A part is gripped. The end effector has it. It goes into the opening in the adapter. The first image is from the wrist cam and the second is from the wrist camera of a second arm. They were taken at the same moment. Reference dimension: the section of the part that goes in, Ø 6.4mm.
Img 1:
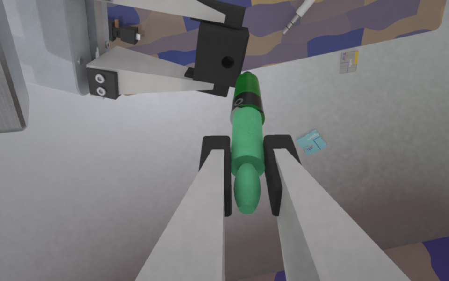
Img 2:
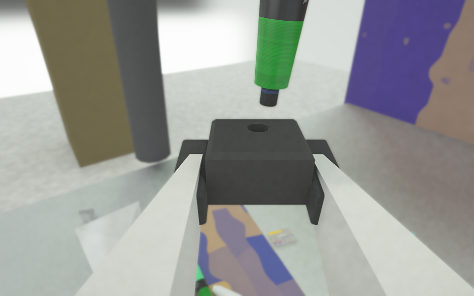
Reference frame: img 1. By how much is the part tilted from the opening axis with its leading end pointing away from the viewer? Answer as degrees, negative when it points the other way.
-4

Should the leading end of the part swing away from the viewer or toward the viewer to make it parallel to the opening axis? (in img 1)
away

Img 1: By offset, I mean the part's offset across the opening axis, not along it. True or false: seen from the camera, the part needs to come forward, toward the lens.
True

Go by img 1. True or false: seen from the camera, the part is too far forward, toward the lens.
False

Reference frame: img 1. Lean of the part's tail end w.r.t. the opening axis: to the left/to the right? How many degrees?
left, 3°

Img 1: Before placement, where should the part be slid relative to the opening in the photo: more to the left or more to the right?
It should be slid more to the left.

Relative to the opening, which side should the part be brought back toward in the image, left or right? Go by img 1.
Left
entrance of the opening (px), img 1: (227, 62)
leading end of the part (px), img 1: (247, 76)
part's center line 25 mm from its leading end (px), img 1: (247, 100)
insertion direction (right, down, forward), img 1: [0.03, -0.58, 0.81]
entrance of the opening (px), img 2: (258, 127)
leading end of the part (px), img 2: (267, 103)
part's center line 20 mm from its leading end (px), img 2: (276, 46)
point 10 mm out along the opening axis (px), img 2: (259, 98)
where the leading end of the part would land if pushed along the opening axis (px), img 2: (267, 113)
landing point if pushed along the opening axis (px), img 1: (247, 73)

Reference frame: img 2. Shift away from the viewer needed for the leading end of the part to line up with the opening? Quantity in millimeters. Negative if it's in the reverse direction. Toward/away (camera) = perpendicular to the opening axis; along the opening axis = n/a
-12.2
